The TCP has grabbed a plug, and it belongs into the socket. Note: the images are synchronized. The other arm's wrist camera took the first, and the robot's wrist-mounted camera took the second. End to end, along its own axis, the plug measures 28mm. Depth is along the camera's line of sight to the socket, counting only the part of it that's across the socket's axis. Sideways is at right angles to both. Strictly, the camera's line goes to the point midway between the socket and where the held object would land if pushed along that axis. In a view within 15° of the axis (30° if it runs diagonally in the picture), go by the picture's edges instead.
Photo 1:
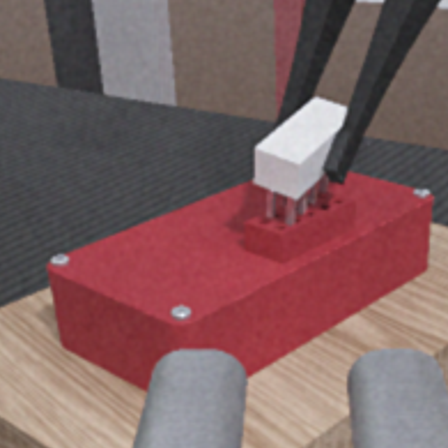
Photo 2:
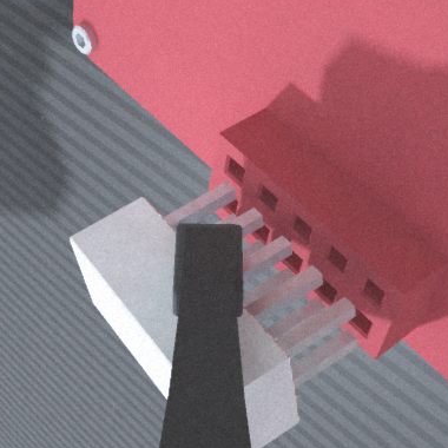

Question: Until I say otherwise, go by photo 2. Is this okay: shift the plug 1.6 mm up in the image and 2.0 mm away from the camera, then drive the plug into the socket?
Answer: Not yet. Swing the plug's rear end 14.1° toward the camera, pivoting on its leading end. Twist it 10.8° clockwise, as seen from its rear end. Then make that move, and push it straight in.
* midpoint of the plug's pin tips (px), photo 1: (302, 197)
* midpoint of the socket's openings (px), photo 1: (301, 210)
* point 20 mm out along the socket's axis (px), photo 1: (300, 156)
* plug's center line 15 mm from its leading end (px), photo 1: (305, 161)
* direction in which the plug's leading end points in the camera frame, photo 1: [-0.05, 0.69, 0.72]
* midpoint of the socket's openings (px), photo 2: (295, 245)
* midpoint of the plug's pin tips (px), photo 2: (289, 260)
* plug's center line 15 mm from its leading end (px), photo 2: (212, 307)
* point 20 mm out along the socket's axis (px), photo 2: (206, 304)
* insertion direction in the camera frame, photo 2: [0.73, -0.44, 0.53]
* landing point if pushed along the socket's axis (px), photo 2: (306, 249)
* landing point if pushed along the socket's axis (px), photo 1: (302, 208)

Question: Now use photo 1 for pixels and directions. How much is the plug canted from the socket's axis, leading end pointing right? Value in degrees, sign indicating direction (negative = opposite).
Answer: -4.1

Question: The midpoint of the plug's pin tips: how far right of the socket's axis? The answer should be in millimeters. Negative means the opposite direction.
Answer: 0.6

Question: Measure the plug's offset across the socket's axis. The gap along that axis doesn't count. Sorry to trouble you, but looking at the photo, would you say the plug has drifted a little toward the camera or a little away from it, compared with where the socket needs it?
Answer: away

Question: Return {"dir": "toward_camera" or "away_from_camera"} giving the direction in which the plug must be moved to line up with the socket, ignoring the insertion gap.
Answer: {"dir": "toward_camera"}
